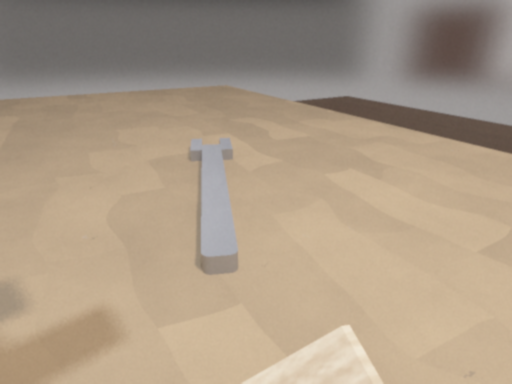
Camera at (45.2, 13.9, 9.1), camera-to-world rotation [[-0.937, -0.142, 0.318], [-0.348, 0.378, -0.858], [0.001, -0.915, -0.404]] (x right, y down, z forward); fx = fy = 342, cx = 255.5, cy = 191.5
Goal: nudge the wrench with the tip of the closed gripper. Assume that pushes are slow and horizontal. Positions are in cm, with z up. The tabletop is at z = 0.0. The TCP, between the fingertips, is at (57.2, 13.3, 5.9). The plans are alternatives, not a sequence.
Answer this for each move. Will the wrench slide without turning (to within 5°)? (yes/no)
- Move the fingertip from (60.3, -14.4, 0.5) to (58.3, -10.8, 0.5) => yes
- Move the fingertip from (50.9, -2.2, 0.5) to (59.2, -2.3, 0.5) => no
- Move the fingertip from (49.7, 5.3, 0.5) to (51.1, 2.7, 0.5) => yes
